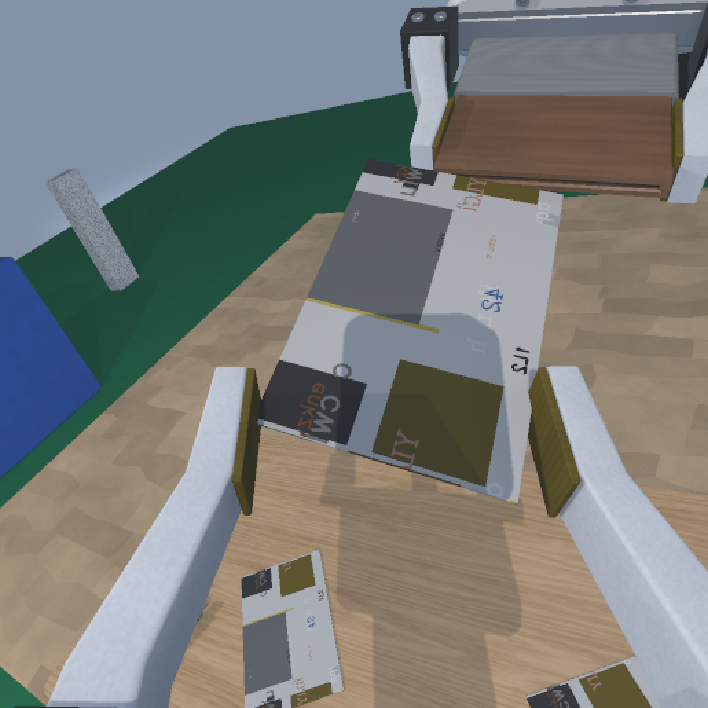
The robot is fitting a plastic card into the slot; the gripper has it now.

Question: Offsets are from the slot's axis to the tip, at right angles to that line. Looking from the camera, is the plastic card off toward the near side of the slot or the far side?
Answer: Far side

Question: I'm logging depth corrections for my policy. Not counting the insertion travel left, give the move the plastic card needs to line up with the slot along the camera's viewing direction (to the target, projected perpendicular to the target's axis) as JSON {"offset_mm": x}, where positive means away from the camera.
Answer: {"offset_mm": -2.5}

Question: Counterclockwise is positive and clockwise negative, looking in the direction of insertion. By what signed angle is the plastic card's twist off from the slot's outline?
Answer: -9°

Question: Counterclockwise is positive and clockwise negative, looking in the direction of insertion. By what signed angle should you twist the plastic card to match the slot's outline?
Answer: +9°

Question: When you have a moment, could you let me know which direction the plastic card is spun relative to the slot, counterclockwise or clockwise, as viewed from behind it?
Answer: Clockwise

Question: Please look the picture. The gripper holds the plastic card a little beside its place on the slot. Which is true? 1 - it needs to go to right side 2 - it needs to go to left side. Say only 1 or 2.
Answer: 1

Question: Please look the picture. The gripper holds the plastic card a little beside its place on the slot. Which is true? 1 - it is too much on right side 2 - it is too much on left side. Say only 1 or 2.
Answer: 2

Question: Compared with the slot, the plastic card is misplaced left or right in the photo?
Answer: Left
